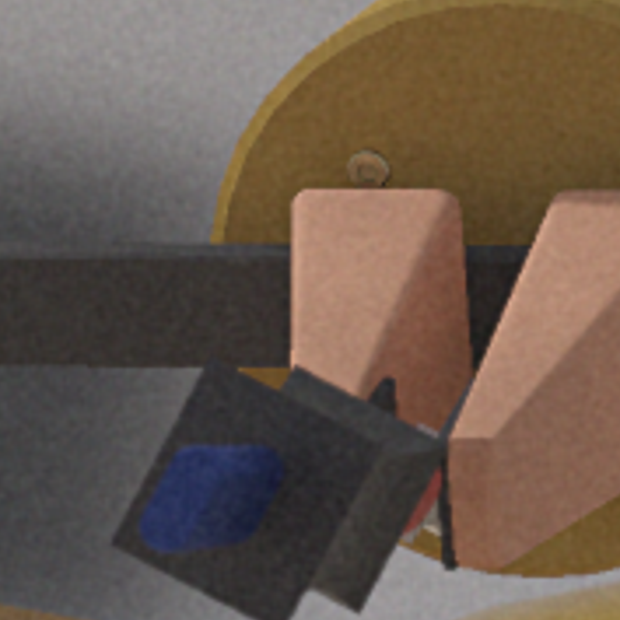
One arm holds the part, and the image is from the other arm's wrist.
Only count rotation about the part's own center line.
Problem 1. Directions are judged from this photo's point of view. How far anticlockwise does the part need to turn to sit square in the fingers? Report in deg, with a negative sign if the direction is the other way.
27
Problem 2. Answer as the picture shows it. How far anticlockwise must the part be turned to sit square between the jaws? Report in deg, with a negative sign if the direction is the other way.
27
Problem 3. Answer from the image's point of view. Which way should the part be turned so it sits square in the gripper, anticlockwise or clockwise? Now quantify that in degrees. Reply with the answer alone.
Anticlockwise, 27 degrees
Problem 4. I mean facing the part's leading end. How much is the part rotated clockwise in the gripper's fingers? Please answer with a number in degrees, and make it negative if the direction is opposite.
27
